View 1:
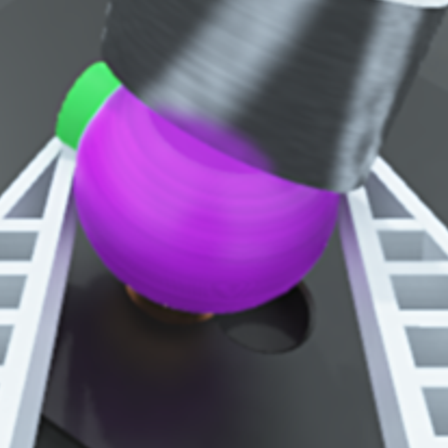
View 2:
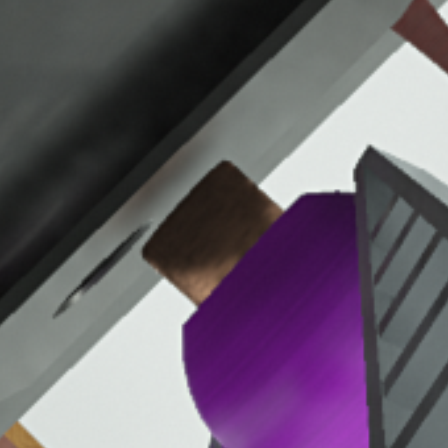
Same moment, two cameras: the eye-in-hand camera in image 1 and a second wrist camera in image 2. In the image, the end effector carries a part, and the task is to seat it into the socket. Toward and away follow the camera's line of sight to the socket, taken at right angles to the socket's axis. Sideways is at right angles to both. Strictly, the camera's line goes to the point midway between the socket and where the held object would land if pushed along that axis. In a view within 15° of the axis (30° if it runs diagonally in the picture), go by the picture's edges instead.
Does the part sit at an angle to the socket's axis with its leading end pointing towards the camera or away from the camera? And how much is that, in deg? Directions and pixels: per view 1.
0 deg
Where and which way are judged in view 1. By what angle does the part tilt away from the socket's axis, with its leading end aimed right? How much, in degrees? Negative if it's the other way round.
3
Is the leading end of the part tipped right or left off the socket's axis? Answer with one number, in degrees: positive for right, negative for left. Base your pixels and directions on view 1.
3
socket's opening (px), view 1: x=261, y=302
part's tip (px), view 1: x=175, y=282
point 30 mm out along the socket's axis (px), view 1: x=322, y=185
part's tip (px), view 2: x=182, y=206
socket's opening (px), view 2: x=104, y=268
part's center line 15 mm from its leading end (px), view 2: x=269, y=284
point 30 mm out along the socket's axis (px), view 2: x=262, y=426
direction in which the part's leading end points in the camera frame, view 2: [-0.74, -0.67, 0.00]
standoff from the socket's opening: 2.0 mm
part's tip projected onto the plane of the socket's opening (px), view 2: x=171, y=194
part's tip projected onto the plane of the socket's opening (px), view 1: x=172, y=289
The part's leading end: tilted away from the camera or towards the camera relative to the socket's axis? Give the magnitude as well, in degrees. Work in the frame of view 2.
0 deg
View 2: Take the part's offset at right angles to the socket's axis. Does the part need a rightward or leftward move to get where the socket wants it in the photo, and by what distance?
Leftward, 12.9 mm
